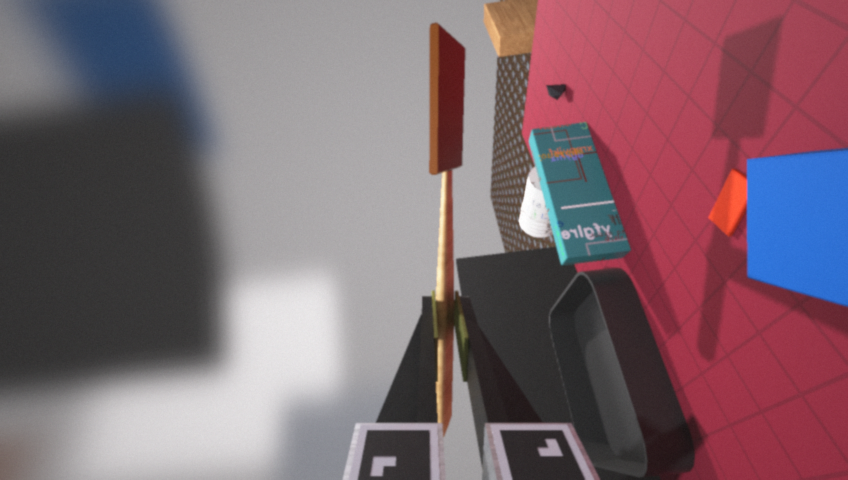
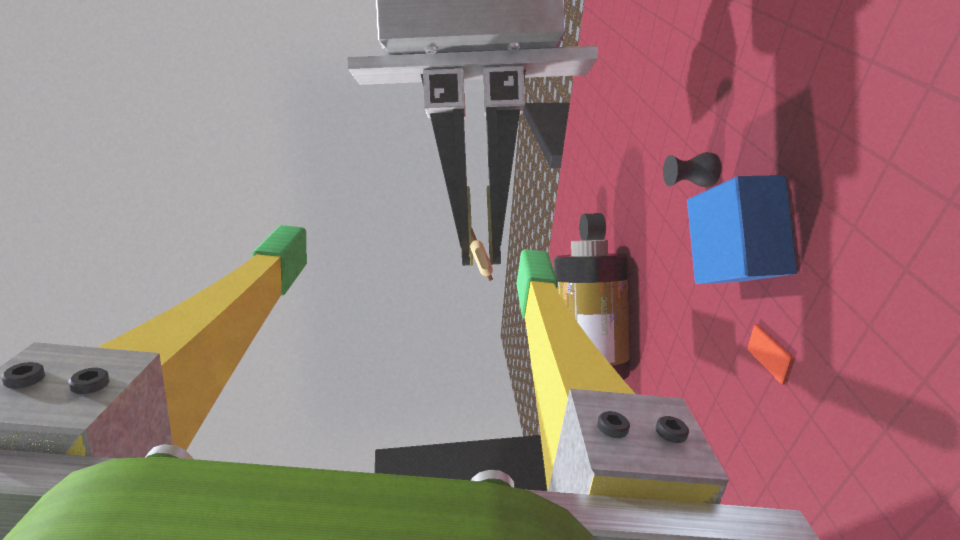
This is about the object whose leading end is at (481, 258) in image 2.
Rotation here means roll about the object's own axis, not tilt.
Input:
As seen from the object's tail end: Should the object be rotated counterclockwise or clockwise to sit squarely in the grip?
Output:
counterclockwise
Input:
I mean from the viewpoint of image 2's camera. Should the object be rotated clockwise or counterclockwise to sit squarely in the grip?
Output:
clockwise
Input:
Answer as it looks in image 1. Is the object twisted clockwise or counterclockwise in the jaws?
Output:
clockwise
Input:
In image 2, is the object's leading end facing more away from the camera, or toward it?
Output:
toward
